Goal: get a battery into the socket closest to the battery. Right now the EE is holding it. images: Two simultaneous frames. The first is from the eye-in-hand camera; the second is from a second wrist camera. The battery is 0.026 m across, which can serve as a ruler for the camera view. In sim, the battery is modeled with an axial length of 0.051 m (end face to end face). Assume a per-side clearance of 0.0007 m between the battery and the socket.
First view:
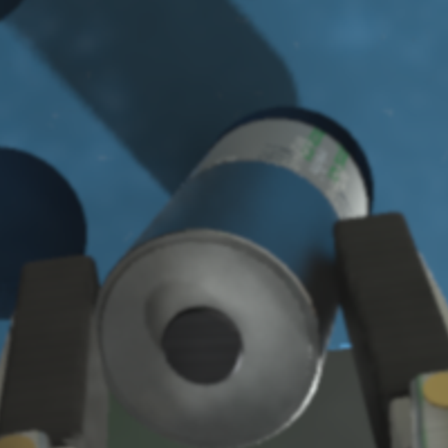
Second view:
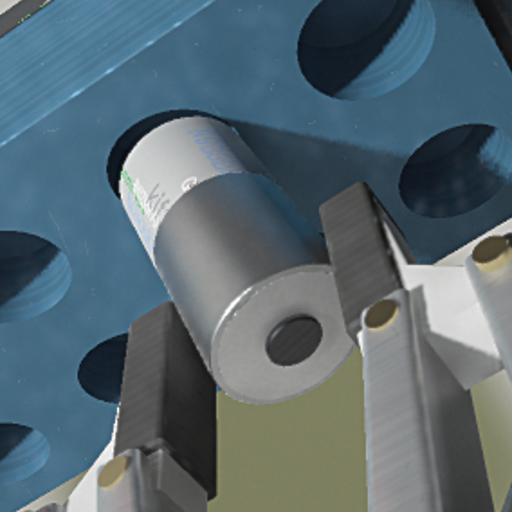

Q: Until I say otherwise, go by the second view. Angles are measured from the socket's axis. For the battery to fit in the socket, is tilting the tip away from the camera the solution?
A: No
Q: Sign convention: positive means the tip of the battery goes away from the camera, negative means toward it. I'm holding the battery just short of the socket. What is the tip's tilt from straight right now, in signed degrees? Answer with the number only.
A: 8
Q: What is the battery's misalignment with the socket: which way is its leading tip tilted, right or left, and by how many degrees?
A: Left, 12 degrees
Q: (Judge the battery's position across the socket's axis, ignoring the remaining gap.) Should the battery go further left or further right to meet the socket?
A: left
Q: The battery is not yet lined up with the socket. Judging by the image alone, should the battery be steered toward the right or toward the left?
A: Toward the left
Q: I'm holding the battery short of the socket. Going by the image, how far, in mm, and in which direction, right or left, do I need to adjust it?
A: 1.1 mm, left
